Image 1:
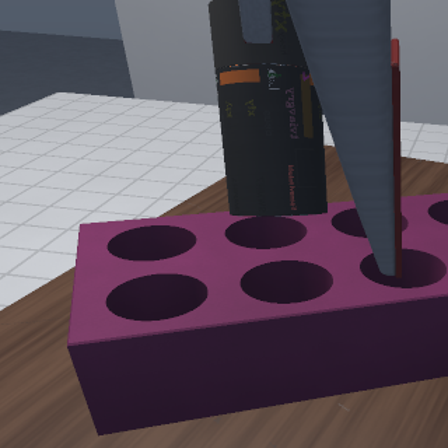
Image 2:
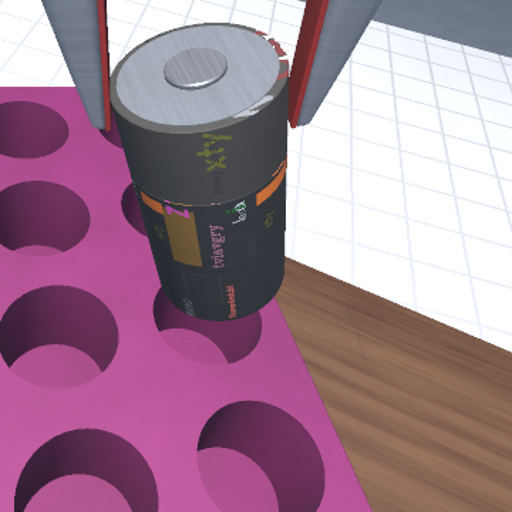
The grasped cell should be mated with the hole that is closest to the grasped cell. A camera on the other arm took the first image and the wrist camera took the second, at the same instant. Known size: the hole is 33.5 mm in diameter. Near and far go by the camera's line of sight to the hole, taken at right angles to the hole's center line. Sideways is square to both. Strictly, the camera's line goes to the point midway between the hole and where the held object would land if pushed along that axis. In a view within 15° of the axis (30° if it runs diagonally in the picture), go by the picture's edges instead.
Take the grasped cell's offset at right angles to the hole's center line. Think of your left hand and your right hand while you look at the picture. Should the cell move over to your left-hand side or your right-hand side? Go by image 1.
It should move over to the right-hand side.

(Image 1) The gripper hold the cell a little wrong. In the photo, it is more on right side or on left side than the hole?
Left side

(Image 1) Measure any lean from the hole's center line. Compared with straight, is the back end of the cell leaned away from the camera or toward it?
Away from the camera

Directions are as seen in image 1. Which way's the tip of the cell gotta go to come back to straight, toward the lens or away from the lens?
Away

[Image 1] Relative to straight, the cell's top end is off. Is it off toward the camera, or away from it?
away

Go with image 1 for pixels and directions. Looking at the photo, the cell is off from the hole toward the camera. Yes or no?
No
